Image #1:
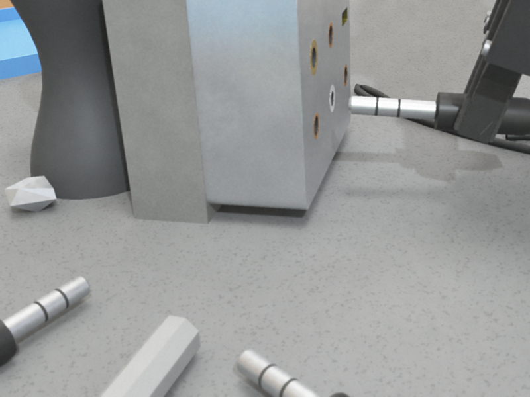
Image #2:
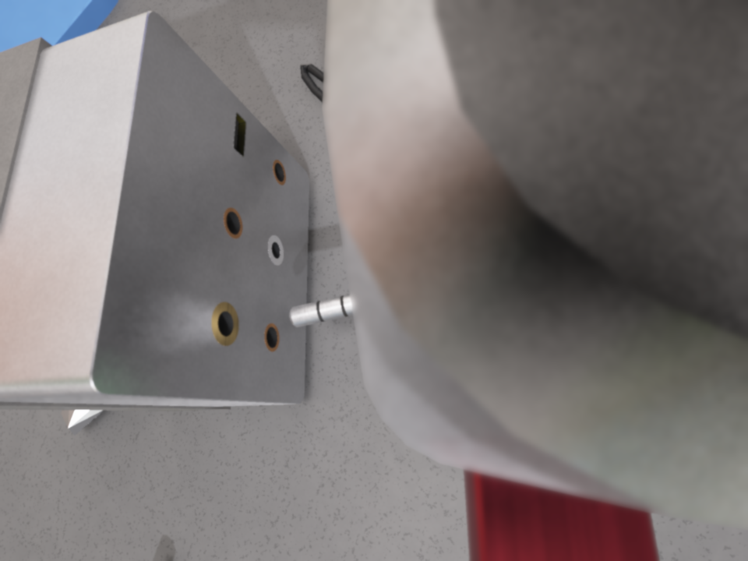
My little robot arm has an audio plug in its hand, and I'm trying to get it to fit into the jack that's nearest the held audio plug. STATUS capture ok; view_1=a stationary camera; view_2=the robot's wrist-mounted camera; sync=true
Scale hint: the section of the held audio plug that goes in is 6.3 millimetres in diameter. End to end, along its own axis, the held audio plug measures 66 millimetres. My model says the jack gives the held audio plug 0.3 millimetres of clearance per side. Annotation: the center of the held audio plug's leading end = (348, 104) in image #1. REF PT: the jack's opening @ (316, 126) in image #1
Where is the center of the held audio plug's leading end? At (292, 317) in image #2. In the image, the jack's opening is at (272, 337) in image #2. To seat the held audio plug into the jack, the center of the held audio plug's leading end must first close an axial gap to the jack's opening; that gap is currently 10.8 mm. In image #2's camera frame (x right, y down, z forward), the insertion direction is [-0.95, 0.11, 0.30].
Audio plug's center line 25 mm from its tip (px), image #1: (422, 109)
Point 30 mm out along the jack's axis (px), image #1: (403, 129)
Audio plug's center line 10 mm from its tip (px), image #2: (323, 310)
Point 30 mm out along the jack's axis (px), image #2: (358, 330)
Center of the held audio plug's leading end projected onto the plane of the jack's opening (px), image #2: (261, 320)
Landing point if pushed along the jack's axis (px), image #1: (318, 103)

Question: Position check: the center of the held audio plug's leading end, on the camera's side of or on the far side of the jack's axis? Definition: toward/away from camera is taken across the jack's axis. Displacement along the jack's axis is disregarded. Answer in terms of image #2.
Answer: Camera's side

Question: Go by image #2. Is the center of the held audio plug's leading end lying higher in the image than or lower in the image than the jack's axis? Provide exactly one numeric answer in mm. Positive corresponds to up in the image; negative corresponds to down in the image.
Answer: 5.6

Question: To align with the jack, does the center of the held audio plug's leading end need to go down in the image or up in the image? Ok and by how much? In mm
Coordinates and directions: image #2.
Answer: 5.6 mm down

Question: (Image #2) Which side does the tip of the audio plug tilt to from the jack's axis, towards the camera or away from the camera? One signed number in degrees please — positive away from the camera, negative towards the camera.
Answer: -7

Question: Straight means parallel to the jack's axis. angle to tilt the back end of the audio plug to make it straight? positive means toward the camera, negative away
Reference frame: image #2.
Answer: +7°

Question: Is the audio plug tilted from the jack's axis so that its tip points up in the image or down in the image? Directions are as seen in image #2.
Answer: Down

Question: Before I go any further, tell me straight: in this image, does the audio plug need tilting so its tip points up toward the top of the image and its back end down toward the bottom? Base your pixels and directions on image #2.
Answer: Yes

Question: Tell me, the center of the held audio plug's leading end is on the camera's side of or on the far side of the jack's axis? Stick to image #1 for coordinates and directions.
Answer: Far side
